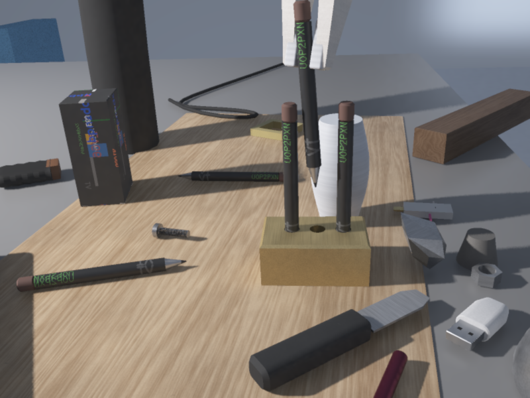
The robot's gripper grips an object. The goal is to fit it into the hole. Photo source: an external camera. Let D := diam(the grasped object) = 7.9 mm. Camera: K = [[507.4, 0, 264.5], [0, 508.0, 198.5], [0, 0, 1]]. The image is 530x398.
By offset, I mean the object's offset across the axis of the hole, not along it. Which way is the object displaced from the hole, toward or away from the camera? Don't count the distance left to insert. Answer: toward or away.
toward
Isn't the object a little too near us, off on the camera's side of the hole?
Yes
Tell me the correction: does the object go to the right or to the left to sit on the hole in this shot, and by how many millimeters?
To the right, 1.0 millimeters
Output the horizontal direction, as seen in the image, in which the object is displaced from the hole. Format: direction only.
left
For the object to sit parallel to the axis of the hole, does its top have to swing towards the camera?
yes
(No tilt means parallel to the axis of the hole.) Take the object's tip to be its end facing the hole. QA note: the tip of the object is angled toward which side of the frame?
Right
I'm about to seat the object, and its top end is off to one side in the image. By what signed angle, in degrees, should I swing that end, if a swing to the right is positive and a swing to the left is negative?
4°
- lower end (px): (315, 187)
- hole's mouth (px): (317, 228)
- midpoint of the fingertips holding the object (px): (306, 68)
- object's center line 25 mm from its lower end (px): (312, 141)
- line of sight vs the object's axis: 69°
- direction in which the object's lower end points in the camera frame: [0.11, 0.92, 0.37]
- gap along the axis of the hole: 25.8 mm
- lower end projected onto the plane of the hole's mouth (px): (315, 230)
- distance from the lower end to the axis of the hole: 2.1 mm
